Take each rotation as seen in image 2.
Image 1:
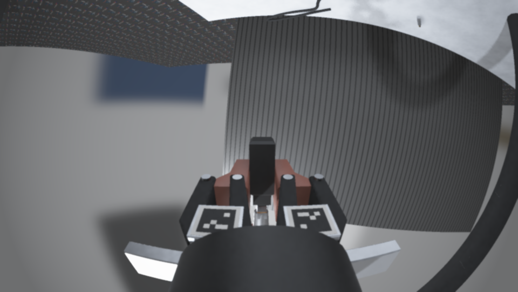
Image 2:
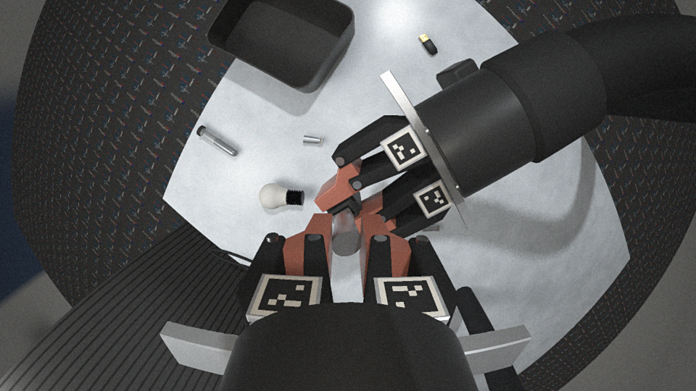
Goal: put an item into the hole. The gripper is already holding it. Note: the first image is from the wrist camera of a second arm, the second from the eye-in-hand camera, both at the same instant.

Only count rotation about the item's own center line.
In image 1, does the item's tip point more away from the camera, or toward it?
toward
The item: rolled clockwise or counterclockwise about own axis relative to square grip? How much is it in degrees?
counterclockwise, 31.1°
